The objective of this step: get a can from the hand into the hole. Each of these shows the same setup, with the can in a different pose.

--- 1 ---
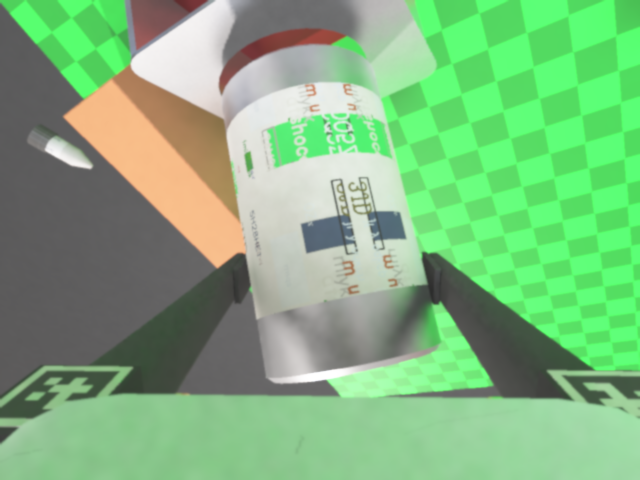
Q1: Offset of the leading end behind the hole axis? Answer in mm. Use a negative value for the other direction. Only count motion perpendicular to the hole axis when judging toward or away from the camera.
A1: -9

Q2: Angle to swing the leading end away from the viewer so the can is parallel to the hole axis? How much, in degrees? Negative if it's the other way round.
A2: 0.0

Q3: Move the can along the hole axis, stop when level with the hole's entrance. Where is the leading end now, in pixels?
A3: (293,68)

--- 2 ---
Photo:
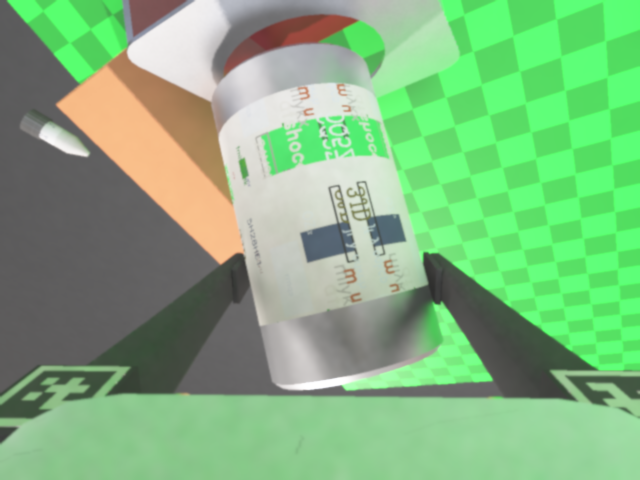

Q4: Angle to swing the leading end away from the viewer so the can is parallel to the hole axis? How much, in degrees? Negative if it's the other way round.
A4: 1.3

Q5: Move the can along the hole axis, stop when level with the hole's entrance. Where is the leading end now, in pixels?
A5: (287,74)

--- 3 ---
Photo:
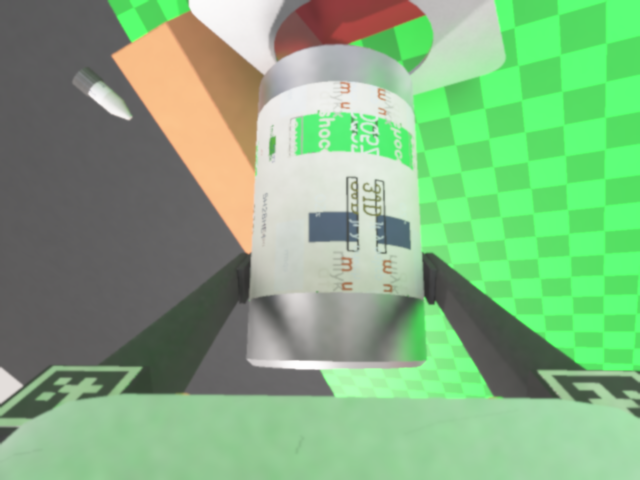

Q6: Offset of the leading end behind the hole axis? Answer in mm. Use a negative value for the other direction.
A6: 5

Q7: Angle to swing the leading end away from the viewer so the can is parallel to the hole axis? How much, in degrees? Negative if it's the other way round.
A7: -2.0

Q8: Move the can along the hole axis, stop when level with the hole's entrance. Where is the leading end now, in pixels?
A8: (334,59)

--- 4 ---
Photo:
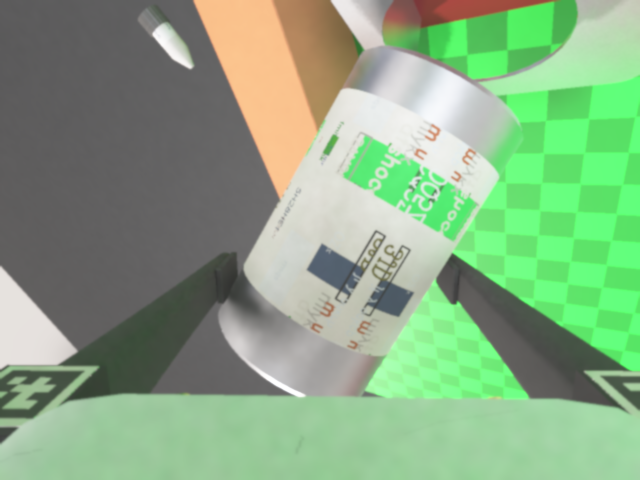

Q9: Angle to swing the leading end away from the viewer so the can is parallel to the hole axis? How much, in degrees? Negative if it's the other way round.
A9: 10.2

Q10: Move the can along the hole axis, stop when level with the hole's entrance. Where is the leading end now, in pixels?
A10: (448,32)

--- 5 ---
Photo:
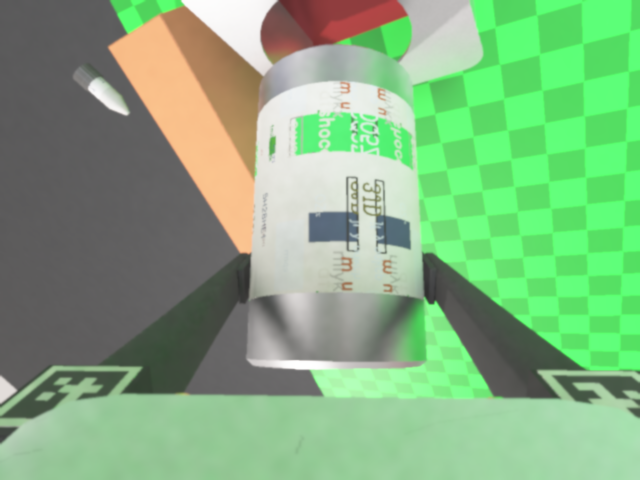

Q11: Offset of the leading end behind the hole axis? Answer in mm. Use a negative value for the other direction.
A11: 0

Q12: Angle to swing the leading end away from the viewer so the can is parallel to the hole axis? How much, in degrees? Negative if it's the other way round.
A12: 0.0

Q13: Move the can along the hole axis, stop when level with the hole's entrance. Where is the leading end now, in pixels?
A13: (335,43)

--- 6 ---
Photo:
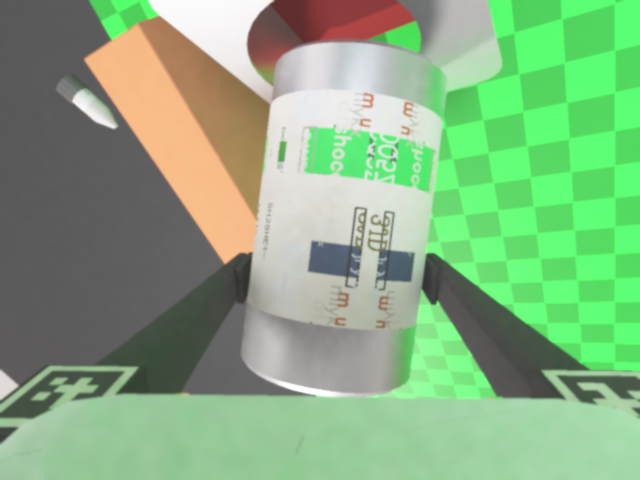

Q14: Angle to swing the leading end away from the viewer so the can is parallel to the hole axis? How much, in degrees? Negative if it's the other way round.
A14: 14.9

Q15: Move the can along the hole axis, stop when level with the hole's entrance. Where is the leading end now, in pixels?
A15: (360,53)

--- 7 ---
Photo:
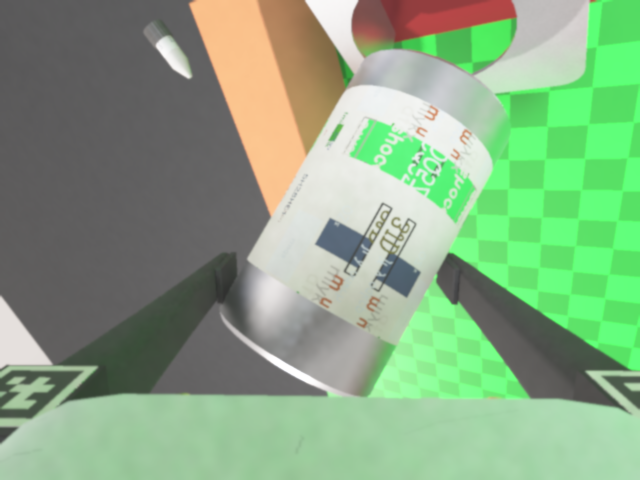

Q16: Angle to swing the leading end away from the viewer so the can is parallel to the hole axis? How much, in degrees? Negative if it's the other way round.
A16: 5.4

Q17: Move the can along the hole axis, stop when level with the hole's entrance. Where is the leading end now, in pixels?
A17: (442,35)
